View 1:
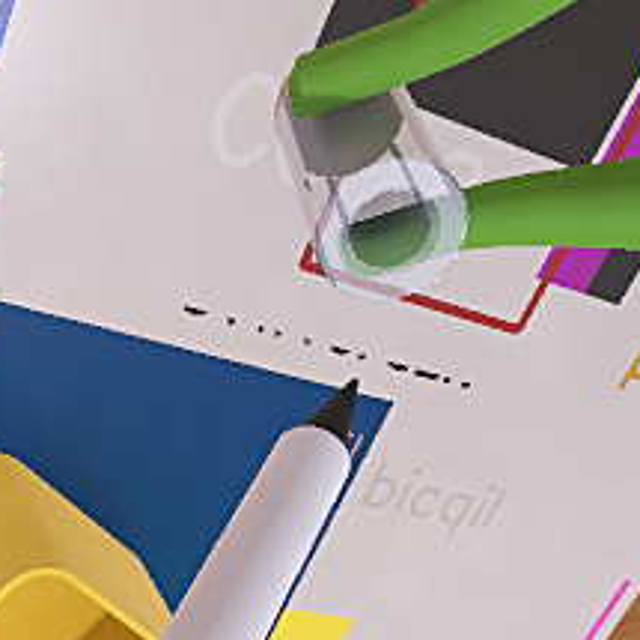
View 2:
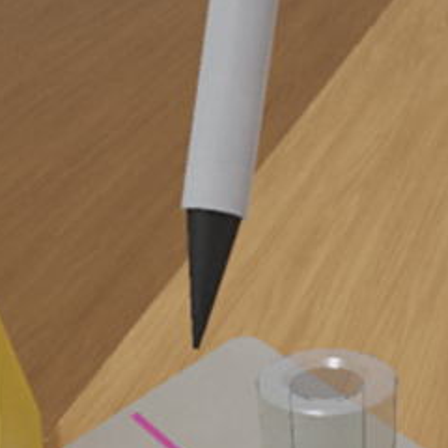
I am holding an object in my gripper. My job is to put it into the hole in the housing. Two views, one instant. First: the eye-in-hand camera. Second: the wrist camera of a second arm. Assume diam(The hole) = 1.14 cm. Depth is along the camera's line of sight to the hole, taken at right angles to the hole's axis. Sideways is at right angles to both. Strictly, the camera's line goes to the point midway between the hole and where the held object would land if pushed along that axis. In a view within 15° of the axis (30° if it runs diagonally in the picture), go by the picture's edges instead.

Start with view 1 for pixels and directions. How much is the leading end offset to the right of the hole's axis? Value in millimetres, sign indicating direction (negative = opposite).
-11.7
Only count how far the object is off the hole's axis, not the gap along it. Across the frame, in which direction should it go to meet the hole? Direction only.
right
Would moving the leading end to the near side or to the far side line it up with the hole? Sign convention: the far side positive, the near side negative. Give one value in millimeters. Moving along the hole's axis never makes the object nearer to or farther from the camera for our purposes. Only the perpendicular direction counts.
-20.8
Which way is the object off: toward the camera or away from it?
Away from the camera, 20.8 mm.
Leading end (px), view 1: (355, 380)
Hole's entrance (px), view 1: (391, 233)
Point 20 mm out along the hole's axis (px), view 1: (421, 305)
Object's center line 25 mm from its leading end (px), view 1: (306, 469)
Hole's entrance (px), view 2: (326, 377)
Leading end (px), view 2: (195, 349)
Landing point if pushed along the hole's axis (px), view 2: (196, 351)
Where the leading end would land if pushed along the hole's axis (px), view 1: (355, 379)
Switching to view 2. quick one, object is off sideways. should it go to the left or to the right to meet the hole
to the right
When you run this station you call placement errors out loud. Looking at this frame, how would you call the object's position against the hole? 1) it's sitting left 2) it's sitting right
1
